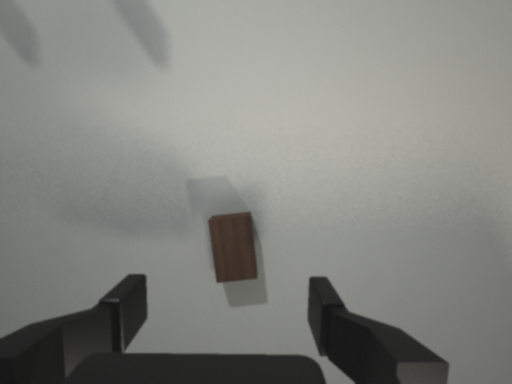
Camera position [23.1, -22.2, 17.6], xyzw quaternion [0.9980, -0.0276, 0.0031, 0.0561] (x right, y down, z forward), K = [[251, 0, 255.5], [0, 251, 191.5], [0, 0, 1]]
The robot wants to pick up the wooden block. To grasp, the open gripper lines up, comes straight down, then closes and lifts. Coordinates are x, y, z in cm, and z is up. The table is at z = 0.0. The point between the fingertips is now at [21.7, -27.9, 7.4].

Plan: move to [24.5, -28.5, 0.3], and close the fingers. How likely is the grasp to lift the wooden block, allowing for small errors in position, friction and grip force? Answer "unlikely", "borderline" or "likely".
unlikely

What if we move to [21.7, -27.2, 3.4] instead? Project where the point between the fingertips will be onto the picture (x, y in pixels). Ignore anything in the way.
[234, 251]

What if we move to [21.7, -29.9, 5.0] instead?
[235, 311]
